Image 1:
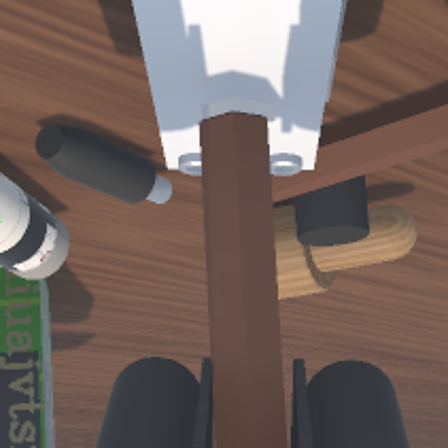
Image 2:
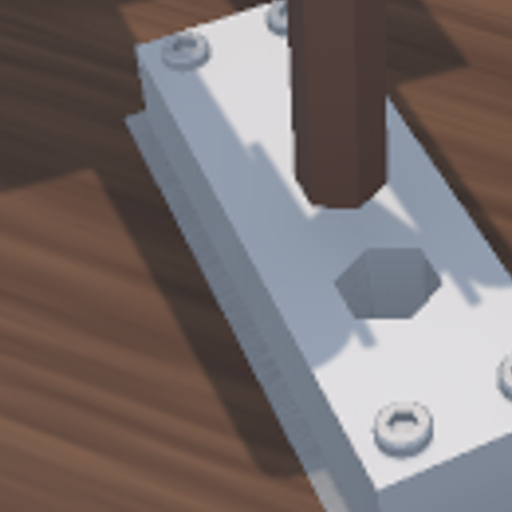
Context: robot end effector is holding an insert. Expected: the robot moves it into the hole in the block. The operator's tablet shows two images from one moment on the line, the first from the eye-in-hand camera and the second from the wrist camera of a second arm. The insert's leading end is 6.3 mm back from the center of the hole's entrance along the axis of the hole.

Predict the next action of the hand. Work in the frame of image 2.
Swing the insert's rear end 4 deg to the left and 2 deg nearer to the camera, pivoting on its tip. Move the insert 4.3 mm to the right and 11.3 mm nearer to the camera. Then push it straight in.

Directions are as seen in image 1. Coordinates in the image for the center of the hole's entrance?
(238, 113)

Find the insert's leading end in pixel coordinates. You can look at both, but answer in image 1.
(233, 124)

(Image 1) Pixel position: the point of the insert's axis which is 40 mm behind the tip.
(248, 395)

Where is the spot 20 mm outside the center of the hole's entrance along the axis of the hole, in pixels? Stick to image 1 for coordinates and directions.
(236, 237)

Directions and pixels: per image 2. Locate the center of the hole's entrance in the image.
(388, 283)

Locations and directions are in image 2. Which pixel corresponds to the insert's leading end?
(341, 184)

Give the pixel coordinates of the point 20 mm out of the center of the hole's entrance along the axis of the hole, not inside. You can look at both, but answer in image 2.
(375, 158)

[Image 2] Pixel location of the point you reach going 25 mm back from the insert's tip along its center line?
(336, 18)

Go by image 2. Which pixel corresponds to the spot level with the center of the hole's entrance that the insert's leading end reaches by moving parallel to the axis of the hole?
(345, 221)

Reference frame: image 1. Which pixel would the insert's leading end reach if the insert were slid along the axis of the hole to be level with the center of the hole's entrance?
(234, 82)
